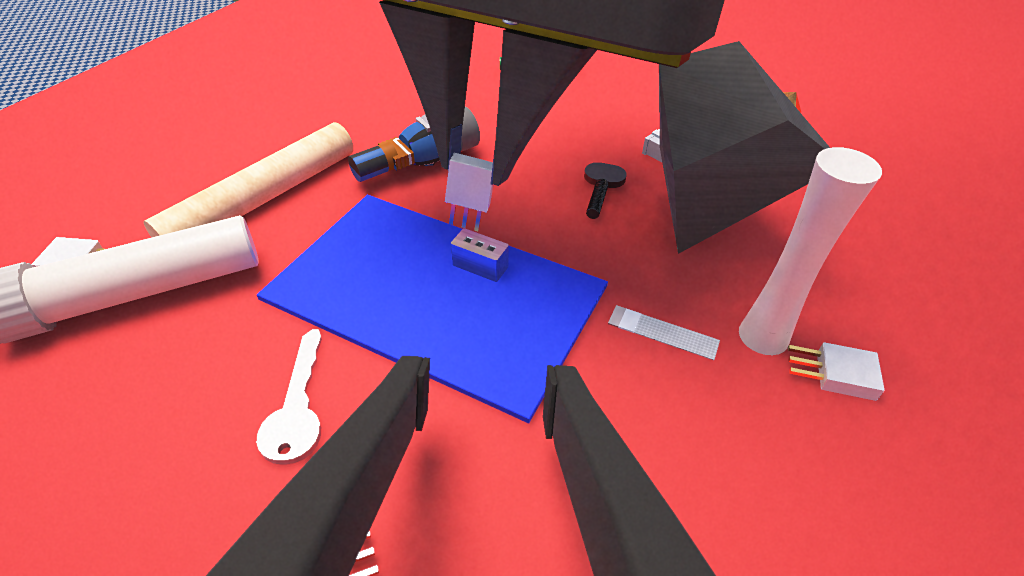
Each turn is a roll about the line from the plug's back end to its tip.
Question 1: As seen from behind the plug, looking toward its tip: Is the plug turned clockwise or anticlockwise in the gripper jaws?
anticlockwise
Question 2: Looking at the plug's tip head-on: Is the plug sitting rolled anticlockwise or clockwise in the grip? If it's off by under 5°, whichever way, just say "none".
clockwise
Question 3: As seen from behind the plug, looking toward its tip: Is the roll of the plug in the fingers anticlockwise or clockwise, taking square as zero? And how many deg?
anticlockwise, 16.9°
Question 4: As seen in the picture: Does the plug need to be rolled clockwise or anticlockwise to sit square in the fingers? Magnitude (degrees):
clockwise, 16.9°
